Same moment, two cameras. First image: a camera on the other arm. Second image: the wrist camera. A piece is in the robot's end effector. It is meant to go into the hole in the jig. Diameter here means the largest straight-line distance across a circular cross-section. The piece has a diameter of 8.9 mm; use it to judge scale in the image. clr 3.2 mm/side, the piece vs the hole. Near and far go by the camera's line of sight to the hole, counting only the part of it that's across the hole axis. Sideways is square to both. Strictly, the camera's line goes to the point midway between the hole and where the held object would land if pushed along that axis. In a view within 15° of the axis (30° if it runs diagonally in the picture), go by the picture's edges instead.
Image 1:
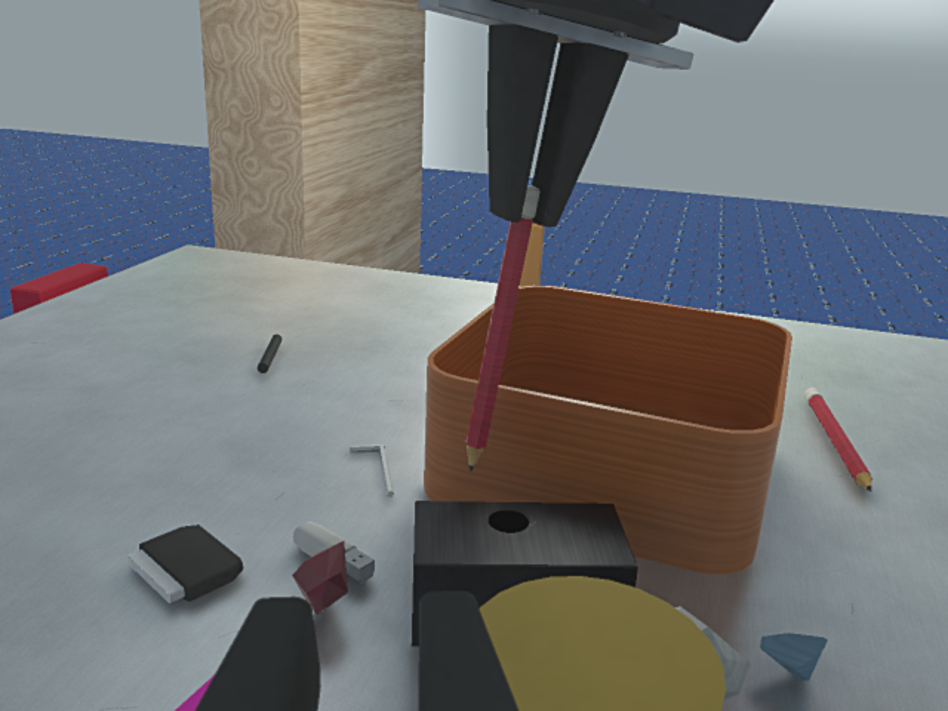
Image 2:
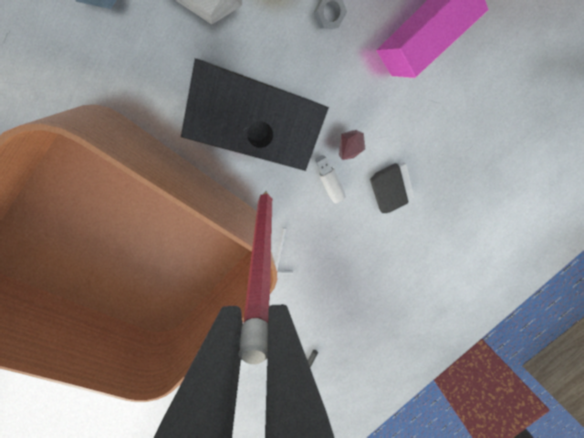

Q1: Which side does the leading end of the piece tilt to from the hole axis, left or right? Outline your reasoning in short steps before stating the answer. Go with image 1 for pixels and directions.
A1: Leading end at [470, 470]
50 mm back along its center line: [494, 352]
If it were straight, that would be at [476, 355]
The difference has a component of 17.9 px right
At about 2.61 px/mm, that's 17.9 / 2.61 = 6.9 mm
Its rear end leans asin(6.9 / 50) = 8° that way, so its leading end points left
So: left
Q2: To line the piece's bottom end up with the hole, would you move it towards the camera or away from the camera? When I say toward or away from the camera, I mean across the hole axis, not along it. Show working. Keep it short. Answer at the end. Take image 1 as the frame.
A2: Image 1: leading end at [470, 470], hole at [508, 521]
Image 2: leading end at [265, 191], hole at [260, 135]
Let g be the gap along the axis, d the offset away from image 1's camera, and s the offset to the right in image 1
s ≈ -15.8 mm
In image 1 it looks 18.5 mm out along the axis: 0.84 g + 0.54 d + 0.02 s = 18.5
In image 2 it looks -14.6 mm across the axis (right is positive): -0.79 d - 0.61 s = -14.6
Solving: g = 2.7 mm, d = 30.7 mm
So: towards
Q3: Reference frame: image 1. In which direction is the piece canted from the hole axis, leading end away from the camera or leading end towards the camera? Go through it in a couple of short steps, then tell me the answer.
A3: Leading end at [470, 470]
50 mm back along its center line: [494, 352]
If it were straight, that would be at [476, 355]
The difference has a component of 5.4 px away from the camera
At about 0.96 px/mm, that's 5.4 / 0.96 = 5.6 mm
Its rear end leans asin(5.6 / 50) = 6° that way, so its leading end points towards the camera
So: towards
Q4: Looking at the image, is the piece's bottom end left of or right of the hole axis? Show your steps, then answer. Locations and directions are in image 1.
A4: Leading end at [470, 470], hole at [508, 521]
Gap along the axis ≈ 2.6 mm
Pushed straight in, it lands at [470, 476]
Its miss has a component of 41.0 px left
Scale that way ≈ 2.6 px/mm
Offset = 41.0 / 2.6 = 15.8 mm
So: left
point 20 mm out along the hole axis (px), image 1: [511, 473]
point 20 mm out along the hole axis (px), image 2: [265, 143]
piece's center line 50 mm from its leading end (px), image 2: [262, 235]
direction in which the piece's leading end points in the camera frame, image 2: [-0.04, -0.51, 0.86]
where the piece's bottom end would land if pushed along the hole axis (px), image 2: [265, 189]
